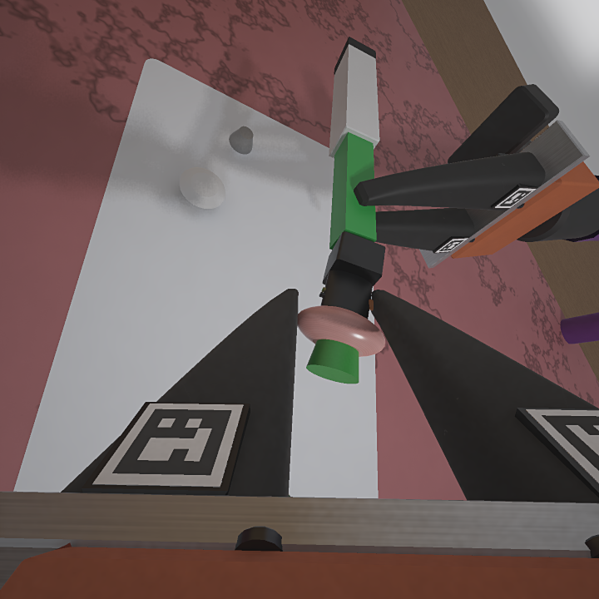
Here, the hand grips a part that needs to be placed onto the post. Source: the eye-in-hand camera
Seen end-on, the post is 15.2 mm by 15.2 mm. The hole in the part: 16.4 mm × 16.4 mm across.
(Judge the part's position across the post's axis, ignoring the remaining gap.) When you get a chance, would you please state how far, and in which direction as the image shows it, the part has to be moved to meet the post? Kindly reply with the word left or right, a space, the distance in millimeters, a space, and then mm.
left 1.6 mm
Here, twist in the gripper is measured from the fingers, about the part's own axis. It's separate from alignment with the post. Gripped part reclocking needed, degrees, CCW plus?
+15.0°
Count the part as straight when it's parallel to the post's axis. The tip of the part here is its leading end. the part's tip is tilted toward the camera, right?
no
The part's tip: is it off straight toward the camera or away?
Away, by 3.9°.
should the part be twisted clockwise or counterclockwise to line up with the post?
clockwise
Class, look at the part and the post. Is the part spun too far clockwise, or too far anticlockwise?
anticlockwise
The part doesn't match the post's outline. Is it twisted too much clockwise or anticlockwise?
anticlockwise
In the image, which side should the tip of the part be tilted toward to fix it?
Left
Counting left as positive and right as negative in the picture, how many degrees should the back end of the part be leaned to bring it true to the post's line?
-7.9°
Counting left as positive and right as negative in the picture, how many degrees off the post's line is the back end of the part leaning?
7.9°
